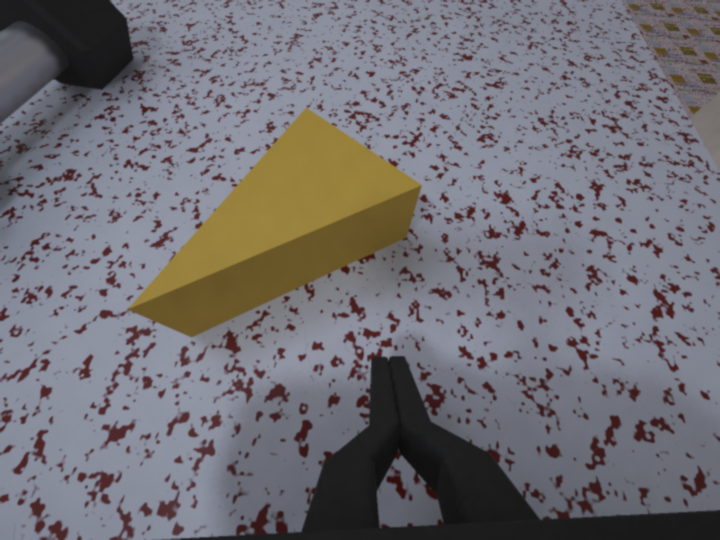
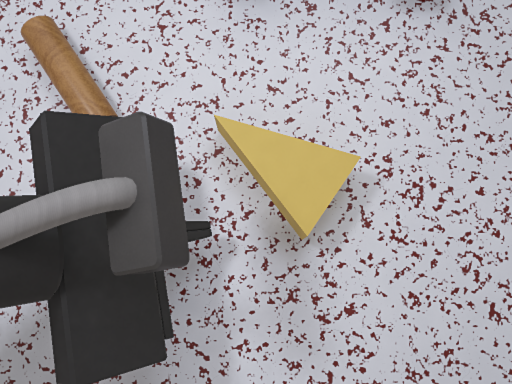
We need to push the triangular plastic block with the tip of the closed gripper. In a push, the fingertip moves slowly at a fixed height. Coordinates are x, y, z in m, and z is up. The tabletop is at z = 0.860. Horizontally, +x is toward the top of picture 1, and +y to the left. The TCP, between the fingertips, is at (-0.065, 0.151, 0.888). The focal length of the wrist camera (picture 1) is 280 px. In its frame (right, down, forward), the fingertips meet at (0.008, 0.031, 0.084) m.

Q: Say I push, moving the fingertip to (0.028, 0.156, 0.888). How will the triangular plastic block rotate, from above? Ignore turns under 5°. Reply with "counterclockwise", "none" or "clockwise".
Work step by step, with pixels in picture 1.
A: The push goes from (387, 371) to (367, 151).
In picture 1, it goes mostly up.
The center of mass is at (305, 216). Projected to the push's height, it's at (302, 201).
The push's line passes right of the center of mass.
Pushing up, right of the center of mass, turns it counterclockwise.
Answer: counterclockwise

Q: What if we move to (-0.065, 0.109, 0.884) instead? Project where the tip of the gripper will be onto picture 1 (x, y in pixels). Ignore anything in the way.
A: (518, 373)
